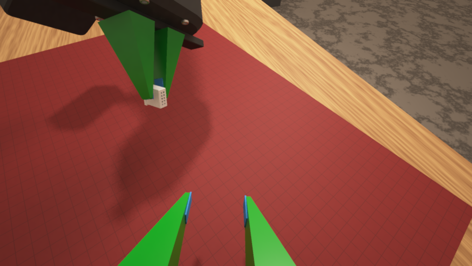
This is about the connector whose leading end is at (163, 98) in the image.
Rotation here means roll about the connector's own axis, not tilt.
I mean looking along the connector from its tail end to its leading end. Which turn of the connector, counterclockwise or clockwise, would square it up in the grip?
counterclockwise
